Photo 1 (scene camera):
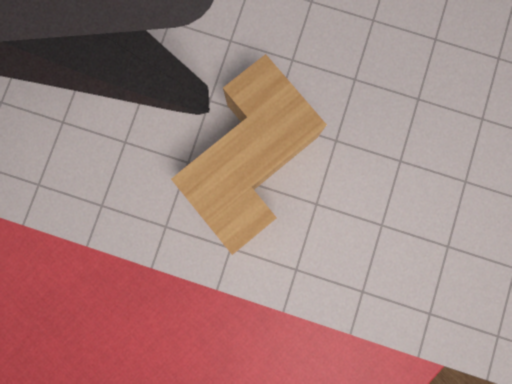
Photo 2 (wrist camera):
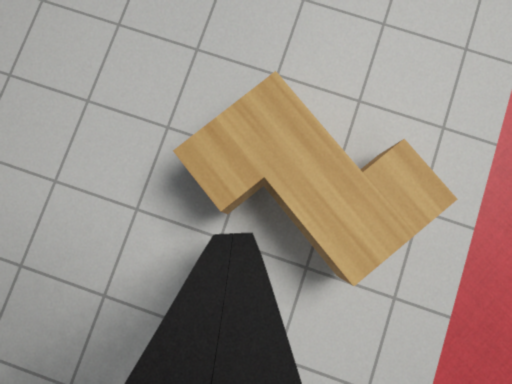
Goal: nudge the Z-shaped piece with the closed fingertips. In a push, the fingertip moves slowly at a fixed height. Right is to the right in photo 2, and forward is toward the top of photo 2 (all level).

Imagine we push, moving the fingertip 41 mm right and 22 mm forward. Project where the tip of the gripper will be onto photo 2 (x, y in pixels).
(340, 181)

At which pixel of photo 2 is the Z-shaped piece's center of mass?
(308, 179)

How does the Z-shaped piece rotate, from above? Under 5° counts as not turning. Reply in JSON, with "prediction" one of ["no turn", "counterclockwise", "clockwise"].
{"prediction": "counterclockwise"}

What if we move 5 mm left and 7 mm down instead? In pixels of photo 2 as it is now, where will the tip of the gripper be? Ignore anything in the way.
(222, 239)
